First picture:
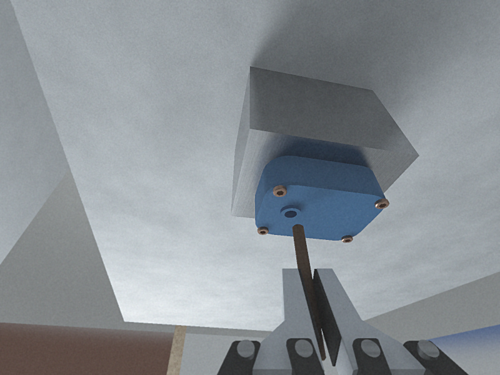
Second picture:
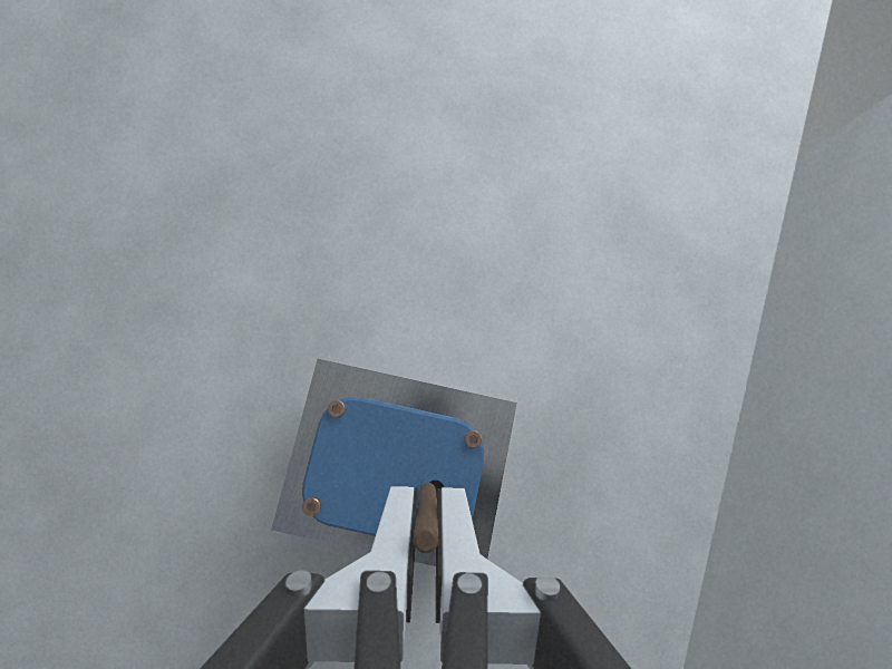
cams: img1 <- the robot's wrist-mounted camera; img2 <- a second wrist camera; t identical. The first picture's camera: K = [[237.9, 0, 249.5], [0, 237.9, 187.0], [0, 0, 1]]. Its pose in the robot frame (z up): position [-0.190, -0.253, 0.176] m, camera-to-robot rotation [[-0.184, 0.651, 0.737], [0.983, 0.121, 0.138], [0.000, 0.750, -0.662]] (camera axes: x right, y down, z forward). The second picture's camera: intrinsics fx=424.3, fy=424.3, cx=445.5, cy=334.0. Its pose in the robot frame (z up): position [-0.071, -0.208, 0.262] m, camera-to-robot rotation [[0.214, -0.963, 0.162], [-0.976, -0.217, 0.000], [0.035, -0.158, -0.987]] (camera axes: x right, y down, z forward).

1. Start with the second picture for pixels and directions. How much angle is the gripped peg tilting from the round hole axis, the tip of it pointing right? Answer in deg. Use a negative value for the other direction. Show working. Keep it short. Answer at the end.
Tip at (427, 490)
50 mm back along its center line: (425, 538)
If it were straight, that would be at (425, 538)
The difference has a component of 0.0 px right
At about 4.67 px/mm, that's 0.0 / 4.67 = 0.0 mm
Its back end leans asin(0.0 / 50) = 0° that way
So: 0
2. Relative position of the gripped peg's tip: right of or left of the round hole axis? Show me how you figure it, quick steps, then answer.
Tip at (427, 490), round hole at (435, 489)
Gap along the axis ≈ 6.4 mm
Pushed straight in, it lands at (427, 486)
Its miss has a component of 7.6 px left
Scale that way ≈ 2.9 px/mm
Offset = 7.6 / 2.9 = 2.6 mm
So: Left
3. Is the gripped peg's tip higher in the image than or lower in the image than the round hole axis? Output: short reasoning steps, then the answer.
Tip at (427, 490), round hole at (435, 489)
Gap along the axis ≈ 6.4 mm
Pushed straight in, it lands at (427, 486)
Its miss has a component of 2.3 px up in the image
Scale that way ≈ 3.02 px/mm
Offset = 2.3 / 3.02 = 0.8 mm
So: Higher
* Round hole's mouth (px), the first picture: (290, 214)
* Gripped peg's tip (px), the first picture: (297, 226)
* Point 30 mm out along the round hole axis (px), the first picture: (299, 275)
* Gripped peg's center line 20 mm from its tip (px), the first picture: (304, 267)
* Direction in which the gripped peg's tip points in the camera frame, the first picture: [0.00, -0.75, 0.66]
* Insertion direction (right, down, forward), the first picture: [0.00, -0.75, 0.66]
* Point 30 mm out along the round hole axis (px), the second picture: (436, 510)
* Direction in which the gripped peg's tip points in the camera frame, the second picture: [-0.04, 0.16, 0.99]
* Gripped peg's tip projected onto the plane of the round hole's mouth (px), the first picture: (295, 215)
